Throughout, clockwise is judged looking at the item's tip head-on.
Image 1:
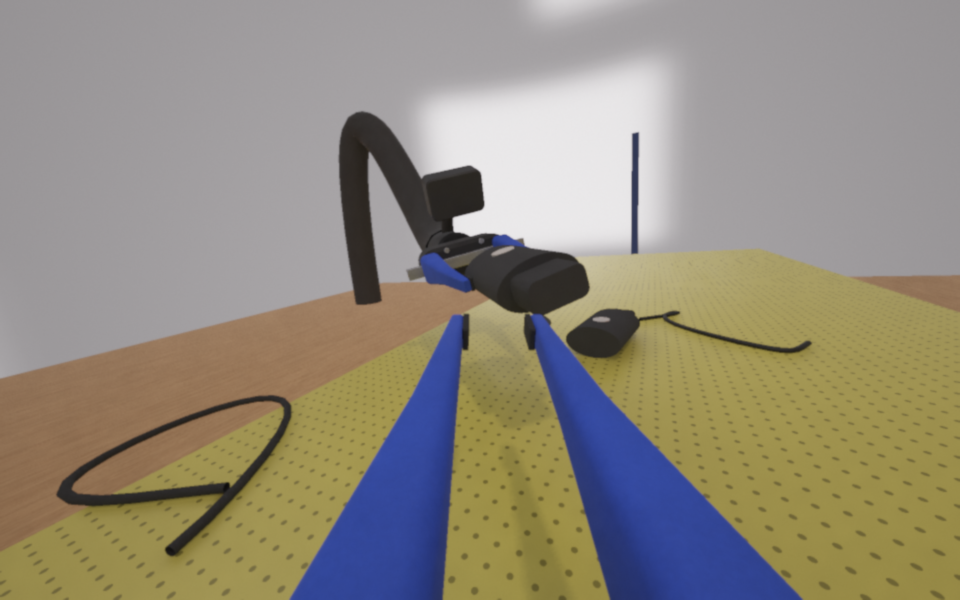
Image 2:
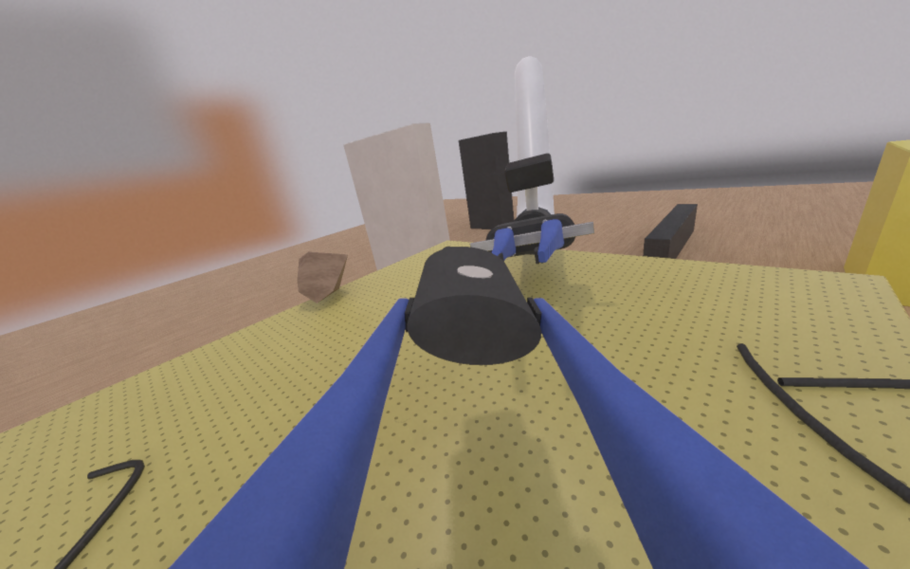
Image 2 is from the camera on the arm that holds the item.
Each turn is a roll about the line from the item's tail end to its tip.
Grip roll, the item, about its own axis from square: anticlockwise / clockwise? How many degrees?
6° anticlockwise
